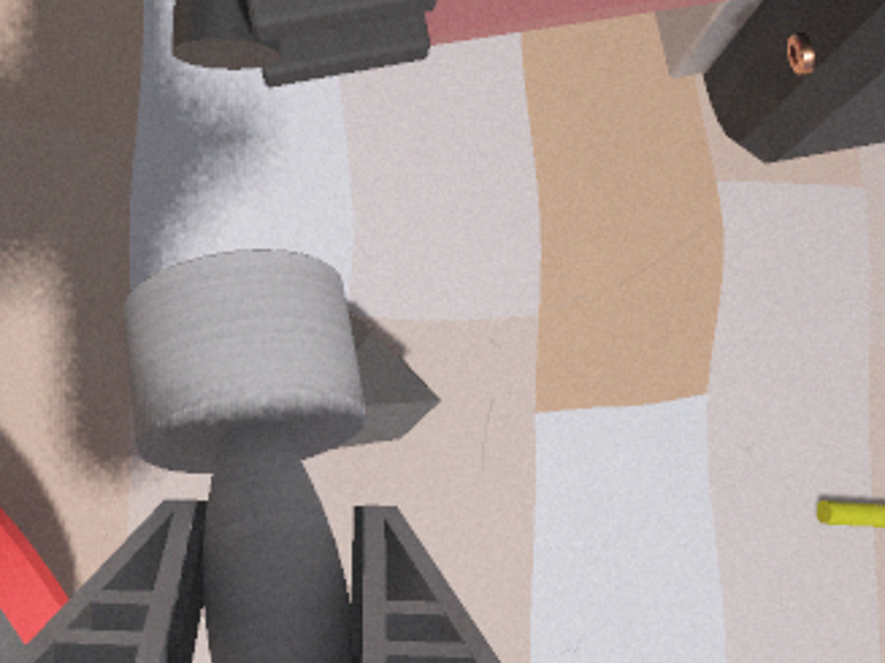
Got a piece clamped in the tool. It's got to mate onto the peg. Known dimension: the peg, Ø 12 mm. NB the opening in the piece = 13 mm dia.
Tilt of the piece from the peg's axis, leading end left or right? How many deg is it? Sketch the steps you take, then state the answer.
Leading end at (232, 298)
30 mm back along its center line: (272, 572)
If it were straight, that would be at (221, 585)
The difference has a component of 48.5 px right
At about 9.85 px/mm, that's 48.5 / 9.85 = 4.9 mm
Its tail end leans asin(4.9 / 30) = 9° that way, so its leading end points left
So: left, 9°
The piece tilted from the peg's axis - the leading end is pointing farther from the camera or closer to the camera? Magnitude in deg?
farther, 17°
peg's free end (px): (225, 54)
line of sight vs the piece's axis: 66°
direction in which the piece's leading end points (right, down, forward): [-0.15, -0.88, 0.46]
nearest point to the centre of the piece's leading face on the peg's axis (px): (215, 298)
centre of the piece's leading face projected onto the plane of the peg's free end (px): (242, 55)
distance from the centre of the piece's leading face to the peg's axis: 1.9 mm
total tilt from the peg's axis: 19°
